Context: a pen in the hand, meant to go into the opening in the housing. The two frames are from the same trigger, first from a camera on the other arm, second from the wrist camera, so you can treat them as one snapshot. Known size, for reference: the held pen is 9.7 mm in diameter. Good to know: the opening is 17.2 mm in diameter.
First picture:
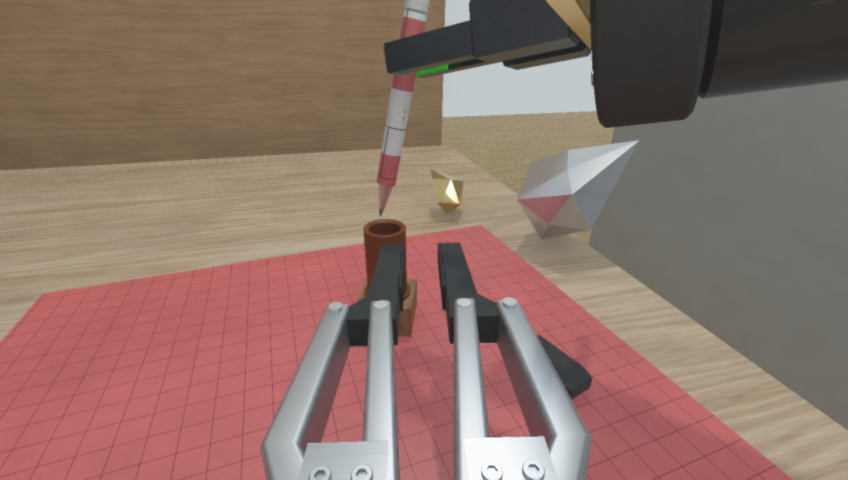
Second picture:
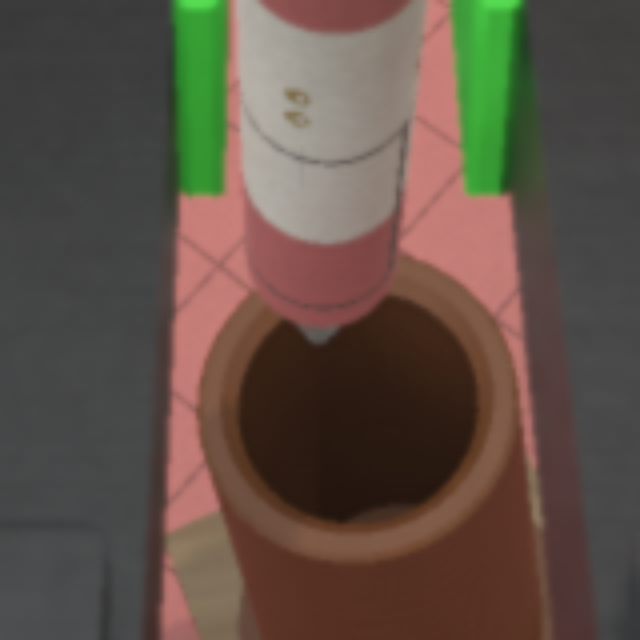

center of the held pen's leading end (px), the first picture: [380, 215]
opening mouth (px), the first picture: [384, 227]
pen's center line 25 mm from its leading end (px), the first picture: [388, 170]
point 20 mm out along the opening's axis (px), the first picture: [383, 191]
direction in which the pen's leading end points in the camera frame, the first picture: [-0.21, 0.88, 0.43]
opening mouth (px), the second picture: [356, 396]
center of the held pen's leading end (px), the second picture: [318, 337]
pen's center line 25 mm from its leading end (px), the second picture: [323, 212]
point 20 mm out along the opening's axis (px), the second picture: [327, 257]
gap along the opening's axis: 7.0 mm
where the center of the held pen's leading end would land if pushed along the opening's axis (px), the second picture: [328, 383]
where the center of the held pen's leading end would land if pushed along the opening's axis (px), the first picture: [380, 228]

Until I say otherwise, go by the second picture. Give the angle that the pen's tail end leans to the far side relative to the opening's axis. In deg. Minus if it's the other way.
-11

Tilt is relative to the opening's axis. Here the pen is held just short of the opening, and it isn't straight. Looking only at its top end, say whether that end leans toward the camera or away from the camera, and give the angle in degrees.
Toward the camera, 11°

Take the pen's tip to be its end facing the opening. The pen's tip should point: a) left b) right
b

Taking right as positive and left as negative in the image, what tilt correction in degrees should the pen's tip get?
5°

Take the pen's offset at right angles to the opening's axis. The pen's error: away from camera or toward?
Away from the camera.

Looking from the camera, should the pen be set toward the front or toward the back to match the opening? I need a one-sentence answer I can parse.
It should be set toward the front.

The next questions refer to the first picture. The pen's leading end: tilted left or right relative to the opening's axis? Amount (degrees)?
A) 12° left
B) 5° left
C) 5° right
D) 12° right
A

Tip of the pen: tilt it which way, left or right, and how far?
12° to the right
